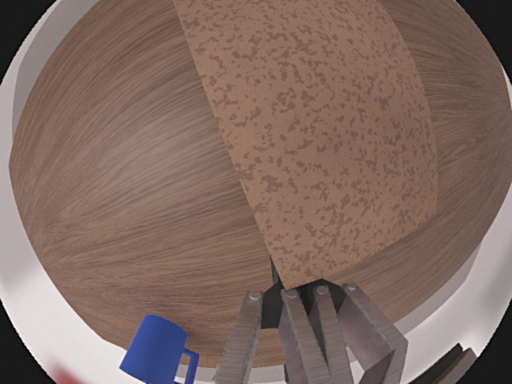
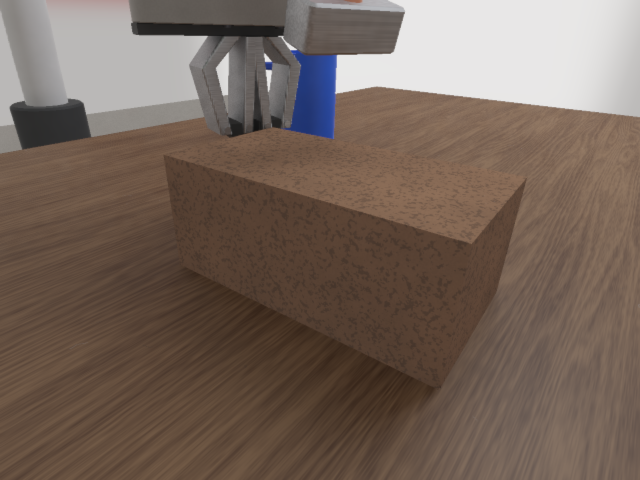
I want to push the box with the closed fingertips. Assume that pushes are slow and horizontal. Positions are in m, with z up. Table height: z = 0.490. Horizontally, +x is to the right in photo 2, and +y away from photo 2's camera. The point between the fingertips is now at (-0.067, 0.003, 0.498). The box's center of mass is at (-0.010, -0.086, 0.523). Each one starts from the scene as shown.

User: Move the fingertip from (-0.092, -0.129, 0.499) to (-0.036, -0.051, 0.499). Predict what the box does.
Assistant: It slides, and turns clockwise by about 45° (seen from above).

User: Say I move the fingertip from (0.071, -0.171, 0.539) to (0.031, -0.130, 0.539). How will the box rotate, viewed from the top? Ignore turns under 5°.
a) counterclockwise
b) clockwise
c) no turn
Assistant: c

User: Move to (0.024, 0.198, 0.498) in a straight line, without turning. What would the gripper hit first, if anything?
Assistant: Nothing
